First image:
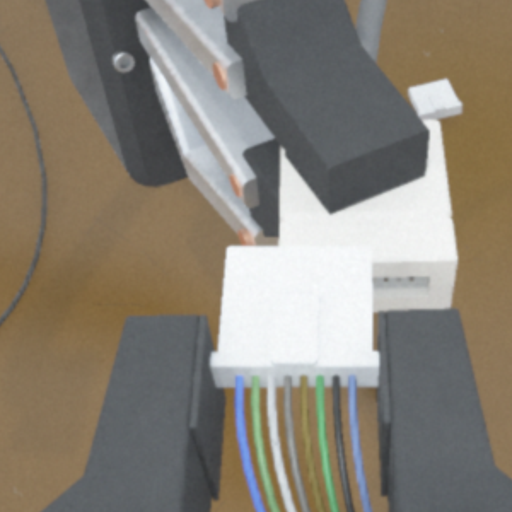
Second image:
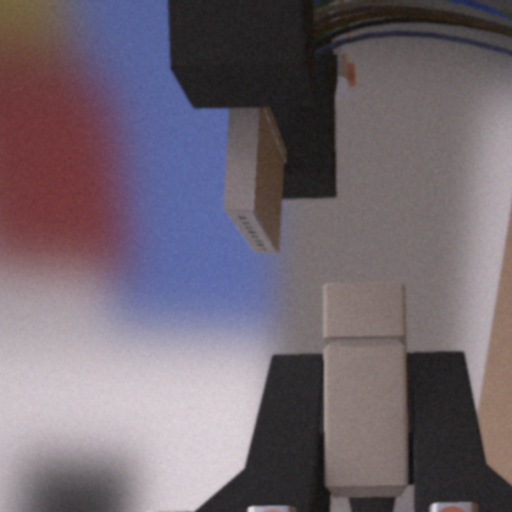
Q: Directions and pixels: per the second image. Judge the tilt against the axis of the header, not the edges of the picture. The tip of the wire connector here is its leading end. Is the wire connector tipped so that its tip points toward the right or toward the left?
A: Its tip points toward the left.

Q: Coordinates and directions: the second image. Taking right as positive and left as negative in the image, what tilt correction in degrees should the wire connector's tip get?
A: 3°

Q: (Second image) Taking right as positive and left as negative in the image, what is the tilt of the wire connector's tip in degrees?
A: -3°

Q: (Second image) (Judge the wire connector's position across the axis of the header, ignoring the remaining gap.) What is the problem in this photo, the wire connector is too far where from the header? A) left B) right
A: A

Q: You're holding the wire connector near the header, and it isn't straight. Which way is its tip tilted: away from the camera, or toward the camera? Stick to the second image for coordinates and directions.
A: away

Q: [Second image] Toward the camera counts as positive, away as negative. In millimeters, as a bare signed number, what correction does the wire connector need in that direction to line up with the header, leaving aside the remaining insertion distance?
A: -7.0
